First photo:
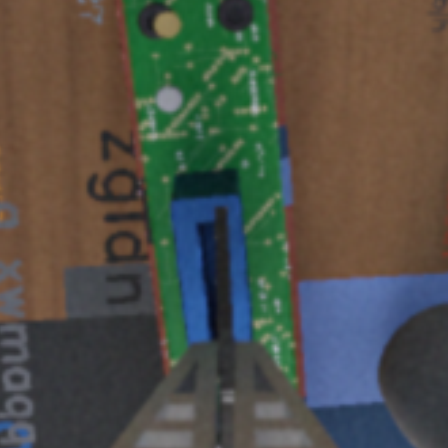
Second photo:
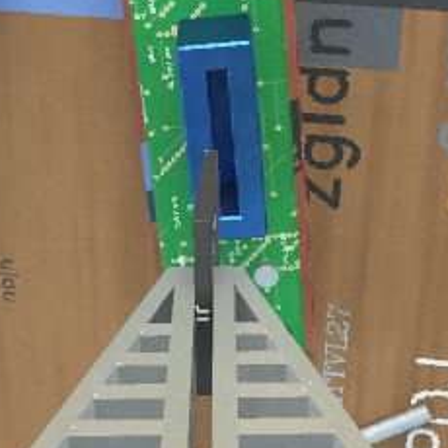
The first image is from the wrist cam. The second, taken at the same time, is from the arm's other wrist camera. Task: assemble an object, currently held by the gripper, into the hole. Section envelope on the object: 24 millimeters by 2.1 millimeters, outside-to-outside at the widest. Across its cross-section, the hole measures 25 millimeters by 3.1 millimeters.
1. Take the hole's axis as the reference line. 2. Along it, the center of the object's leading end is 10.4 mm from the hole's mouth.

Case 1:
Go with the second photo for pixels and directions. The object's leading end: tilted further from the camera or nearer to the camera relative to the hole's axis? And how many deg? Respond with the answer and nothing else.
Further, 8°
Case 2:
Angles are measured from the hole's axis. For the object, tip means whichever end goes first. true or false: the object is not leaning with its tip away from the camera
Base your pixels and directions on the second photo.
false
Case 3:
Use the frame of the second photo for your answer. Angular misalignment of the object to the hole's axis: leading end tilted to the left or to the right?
Right
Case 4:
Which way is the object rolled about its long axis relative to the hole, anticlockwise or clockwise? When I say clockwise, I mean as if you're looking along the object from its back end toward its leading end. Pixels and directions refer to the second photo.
Clockwise
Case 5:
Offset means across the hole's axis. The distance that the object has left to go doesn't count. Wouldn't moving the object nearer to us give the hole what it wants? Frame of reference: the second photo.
Yes
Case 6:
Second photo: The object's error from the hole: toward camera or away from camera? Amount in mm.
Away from camera, 9 mm.
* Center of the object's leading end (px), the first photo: (222, 270)
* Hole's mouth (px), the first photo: (213, 288)
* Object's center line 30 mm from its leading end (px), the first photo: (227, 389)
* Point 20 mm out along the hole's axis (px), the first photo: (211, 345)
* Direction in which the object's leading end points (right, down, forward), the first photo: [-0.03, -0.56, 0.83]
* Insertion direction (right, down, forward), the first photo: [0.01, -0.44, 0.90]
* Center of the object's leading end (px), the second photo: (212, 226)
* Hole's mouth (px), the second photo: (223, 146)
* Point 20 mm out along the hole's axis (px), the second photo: (224, 204)
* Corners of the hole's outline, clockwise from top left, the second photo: (206, 72), (226, 70), (239, 216), (220, 218)
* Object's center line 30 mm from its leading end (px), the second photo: (203, 304)
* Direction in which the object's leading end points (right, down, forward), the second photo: [0.04, -0.31, 0.95]
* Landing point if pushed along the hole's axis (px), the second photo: (212, 195)
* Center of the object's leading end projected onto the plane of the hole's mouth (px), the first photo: (223, 243)
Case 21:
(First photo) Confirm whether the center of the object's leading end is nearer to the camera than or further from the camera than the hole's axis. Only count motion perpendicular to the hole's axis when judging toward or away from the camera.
Nearer
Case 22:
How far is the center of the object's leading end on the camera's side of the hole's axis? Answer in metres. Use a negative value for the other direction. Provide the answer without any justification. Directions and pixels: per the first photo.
0.009
